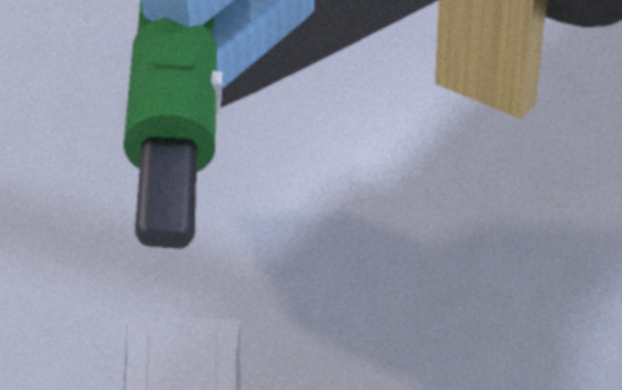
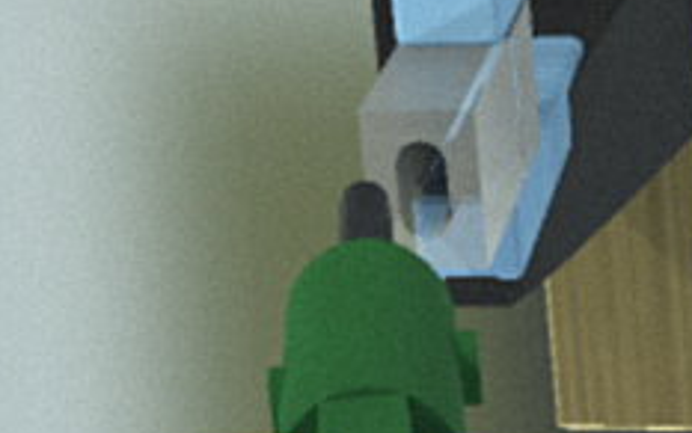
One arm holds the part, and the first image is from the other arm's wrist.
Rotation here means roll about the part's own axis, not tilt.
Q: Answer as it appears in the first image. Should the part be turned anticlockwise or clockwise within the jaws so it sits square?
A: anticlockwise
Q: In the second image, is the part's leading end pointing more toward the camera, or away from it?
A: away
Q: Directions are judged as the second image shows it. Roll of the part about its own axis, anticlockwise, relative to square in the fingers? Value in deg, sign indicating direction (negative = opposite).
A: +8
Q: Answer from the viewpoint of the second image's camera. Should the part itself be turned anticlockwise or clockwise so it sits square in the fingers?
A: clockwise
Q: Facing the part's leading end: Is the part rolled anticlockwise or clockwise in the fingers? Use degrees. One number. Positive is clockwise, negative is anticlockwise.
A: +8
